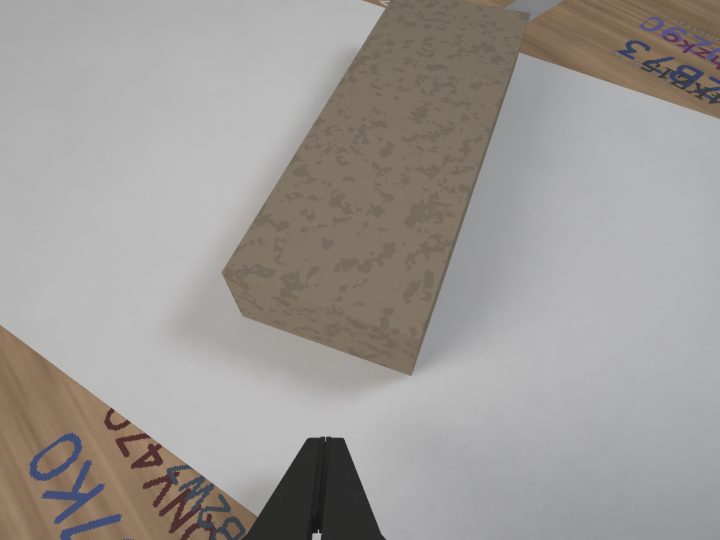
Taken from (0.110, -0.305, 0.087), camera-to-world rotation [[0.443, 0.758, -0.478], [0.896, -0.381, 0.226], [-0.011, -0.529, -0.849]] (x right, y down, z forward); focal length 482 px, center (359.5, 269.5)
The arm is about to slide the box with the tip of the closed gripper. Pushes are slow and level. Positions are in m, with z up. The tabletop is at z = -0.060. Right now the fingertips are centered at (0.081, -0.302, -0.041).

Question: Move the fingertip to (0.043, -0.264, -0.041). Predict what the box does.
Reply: It slides along with almost no turn.
